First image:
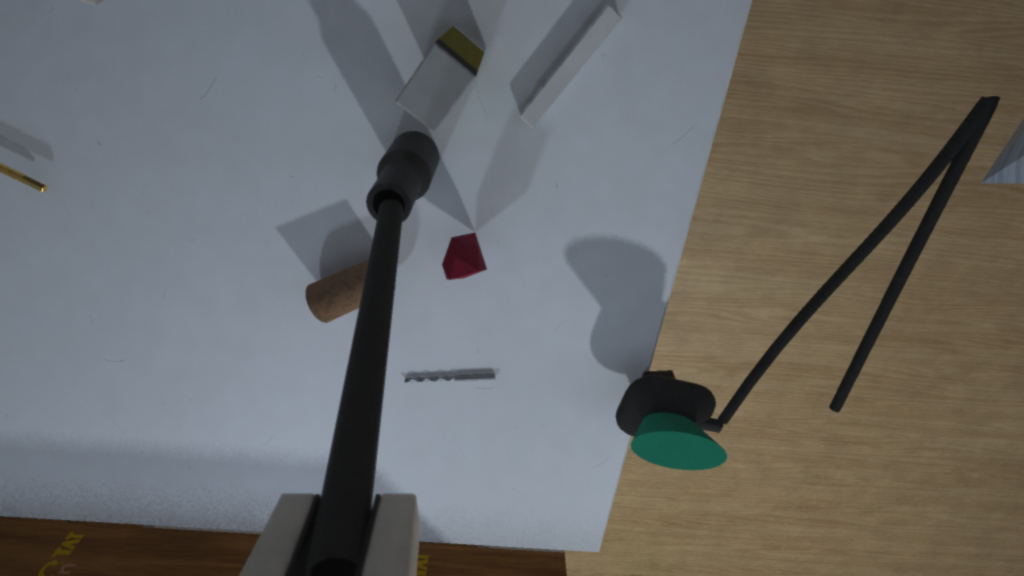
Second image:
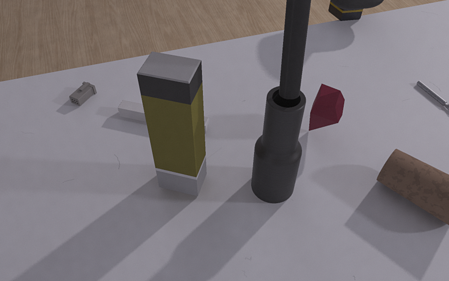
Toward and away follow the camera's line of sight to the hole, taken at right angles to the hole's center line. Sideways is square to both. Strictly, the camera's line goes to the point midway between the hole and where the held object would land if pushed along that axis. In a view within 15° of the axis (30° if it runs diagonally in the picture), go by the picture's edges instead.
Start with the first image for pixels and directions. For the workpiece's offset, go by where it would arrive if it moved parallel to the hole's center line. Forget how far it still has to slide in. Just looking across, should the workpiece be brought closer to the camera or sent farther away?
closer

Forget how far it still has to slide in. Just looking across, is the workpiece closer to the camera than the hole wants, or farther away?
farther away

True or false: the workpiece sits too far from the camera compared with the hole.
True

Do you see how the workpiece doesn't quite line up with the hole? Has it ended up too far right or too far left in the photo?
It's ended up too far right.

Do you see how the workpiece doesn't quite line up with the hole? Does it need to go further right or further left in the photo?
It needs to go further left.

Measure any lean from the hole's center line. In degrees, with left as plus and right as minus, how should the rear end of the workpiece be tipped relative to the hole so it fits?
+7°
